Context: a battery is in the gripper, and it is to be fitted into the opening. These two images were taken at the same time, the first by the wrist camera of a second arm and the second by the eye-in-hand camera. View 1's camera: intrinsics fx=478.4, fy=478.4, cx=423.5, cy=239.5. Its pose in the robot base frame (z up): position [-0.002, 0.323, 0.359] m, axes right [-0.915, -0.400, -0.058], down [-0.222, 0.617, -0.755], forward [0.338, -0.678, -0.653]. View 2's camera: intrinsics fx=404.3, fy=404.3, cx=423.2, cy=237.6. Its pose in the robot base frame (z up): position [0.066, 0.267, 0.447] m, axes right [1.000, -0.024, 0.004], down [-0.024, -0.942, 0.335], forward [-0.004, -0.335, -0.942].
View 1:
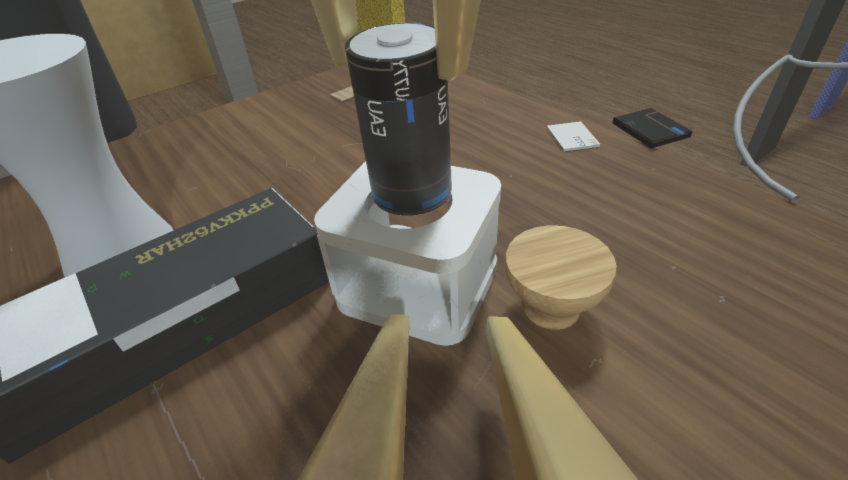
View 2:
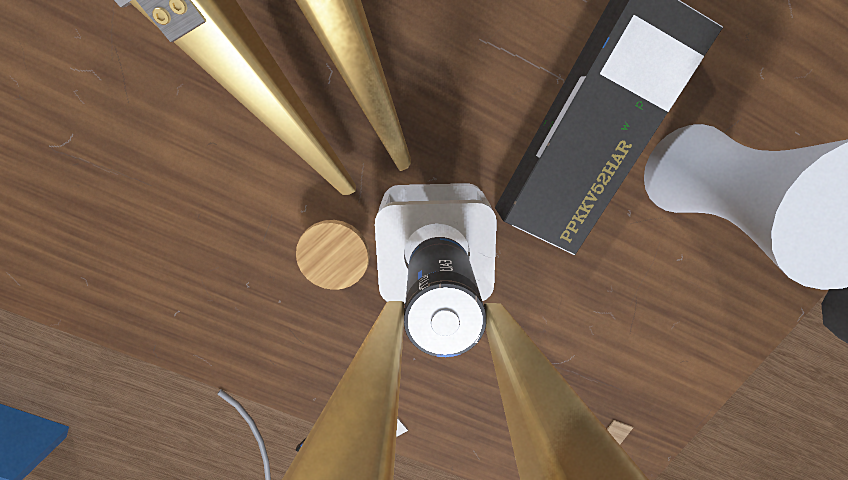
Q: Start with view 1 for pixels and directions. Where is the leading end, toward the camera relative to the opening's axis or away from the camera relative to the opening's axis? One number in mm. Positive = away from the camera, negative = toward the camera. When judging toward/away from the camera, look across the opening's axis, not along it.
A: 6

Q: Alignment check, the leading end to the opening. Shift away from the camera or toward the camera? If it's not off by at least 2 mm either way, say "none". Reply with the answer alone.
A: Toward

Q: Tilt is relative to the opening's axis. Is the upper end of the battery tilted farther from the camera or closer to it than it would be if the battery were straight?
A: closer

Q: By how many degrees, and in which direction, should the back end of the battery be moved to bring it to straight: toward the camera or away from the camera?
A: 2°, away from the camera
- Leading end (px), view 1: (411, 190)
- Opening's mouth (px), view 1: (408, 200)
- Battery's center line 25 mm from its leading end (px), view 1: (405, 137)
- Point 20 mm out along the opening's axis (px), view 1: (404, 157)
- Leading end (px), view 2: (439, 265)
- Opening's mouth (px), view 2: (436, 255)
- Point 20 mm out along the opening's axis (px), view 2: (438, 270)
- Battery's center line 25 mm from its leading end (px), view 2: (441, 284)
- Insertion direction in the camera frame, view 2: [0.00, -0.34, 0.94]
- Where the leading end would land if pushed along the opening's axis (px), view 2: (439, 265)
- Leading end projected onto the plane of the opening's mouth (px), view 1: (412, 191)

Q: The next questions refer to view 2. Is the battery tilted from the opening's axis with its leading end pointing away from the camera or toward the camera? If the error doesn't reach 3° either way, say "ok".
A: ok
